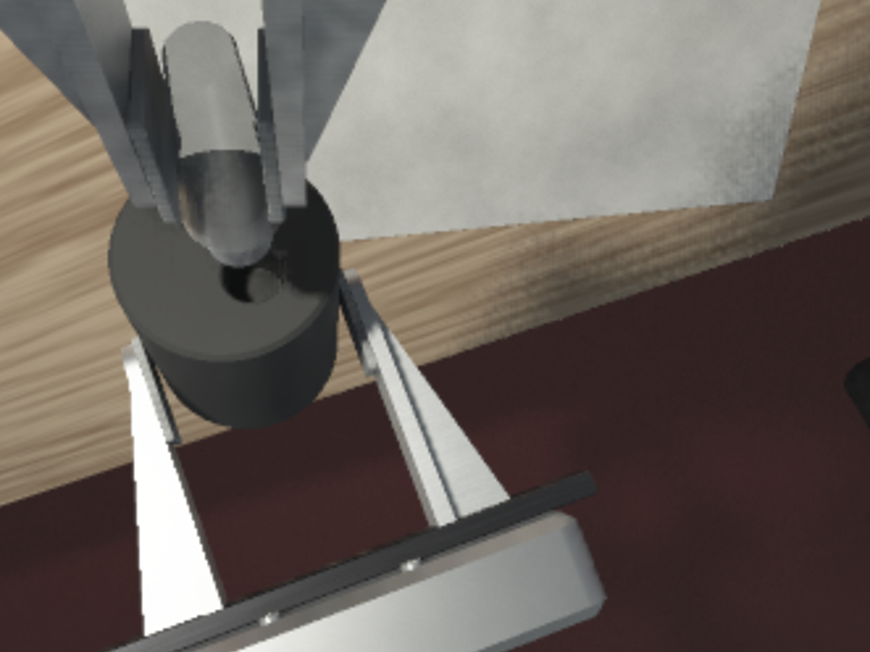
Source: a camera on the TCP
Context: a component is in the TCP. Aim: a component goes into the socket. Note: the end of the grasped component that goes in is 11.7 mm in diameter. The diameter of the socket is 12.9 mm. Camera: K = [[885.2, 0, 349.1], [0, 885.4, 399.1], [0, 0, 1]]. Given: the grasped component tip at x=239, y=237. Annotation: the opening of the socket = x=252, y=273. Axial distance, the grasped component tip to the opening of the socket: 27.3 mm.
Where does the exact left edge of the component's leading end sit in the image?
x=208, y=243
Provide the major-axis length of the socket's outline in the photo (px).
61 px
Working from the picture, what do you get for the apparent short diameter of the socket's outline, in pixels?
56 px
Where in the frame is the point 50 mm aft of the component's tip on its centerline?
x=200, y=58
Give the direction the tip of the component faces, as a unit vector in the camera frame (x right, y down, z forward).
[-0.02, 0.27, 0.96]
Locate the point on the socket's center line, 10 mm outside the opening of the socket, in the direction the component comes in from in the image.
x=248, y=252
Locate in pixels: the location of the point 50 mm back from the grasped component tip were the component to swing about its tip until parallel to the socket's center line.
x=200, y=58
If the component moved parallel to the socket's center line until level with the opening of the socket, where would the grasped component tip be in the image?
x=252, y=296
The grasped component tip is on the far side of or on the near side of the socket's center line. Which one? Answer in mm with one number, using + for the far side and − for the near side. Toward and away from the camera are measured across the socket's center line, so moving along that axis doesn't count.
-5.2
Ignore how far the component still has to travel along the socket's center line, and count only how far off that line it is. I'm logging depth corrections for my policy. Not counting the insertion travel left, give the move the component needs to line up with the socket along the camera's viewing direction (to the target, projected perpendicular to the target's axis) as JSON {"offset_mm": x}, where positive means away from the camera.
{"offset_mm": 5.2}
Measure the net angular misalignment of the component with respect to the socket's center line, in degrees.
0°
